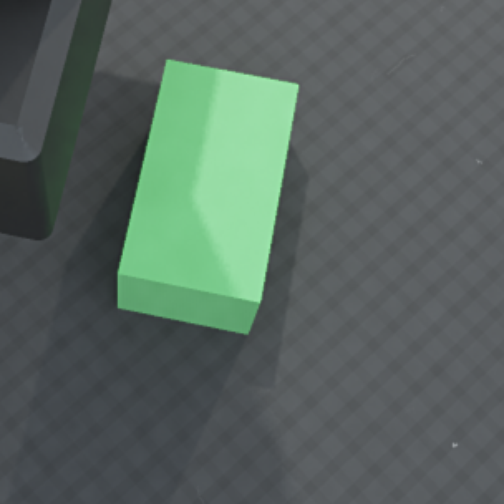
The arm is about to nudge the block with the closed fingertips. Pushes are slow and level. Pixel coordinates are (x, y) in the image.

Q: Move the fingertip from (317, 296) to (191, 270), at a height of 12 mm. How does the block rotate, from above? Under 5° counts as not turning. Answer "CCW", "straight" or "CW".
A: CW
